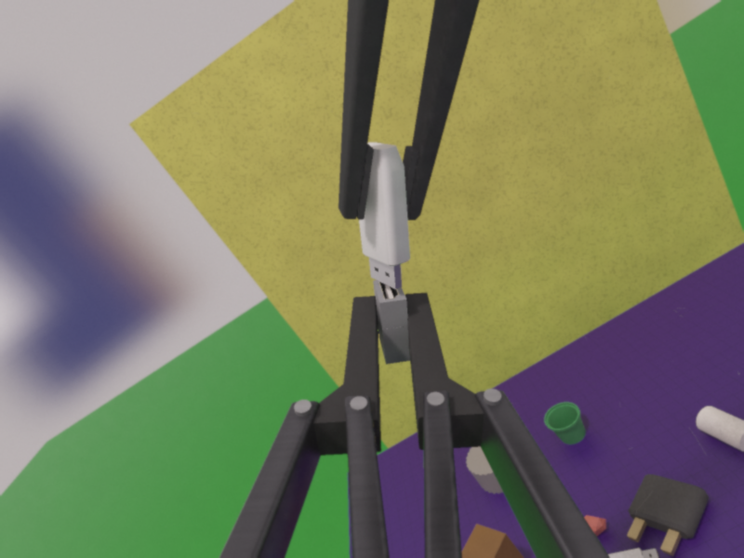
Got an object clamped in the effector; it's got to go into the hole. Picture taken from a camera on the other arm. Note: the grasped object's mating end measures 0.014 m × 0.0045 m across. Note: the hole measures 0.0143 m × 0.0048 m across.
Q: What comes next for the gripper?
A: Turn the object 29 degrees clockwise, as seen from its tail end. Then guide it straight in.
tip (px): [388, 281]
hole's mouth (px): [389, 289]
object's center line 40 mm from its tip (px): [377, 162]
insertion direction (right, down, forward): [0.09, 0.90, 0.43]
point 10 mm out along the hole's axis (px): [386, 262]
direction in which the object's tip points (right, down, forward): [0.09, 0.90, 0.43]
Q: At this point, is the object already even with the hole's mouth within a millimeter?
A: no
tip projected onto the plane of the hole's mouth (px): [389, 289]
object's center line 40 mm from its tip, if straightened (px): [377, 162]
